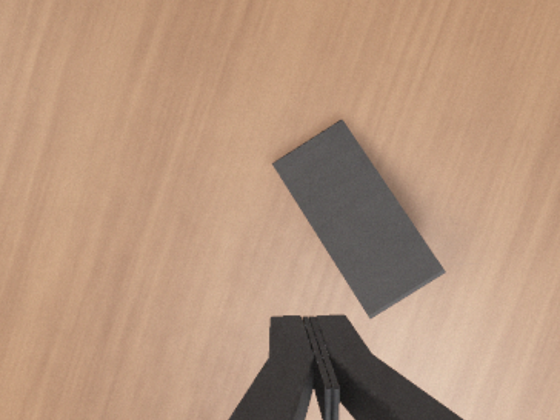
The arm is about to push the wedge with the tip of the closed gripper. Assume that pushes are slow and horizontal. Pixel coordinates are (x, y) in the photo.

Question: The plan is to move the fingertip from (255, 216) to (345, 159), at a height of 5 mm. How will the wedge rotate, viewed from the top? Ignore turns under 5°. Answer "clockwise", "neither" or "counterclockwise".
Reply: clockwise
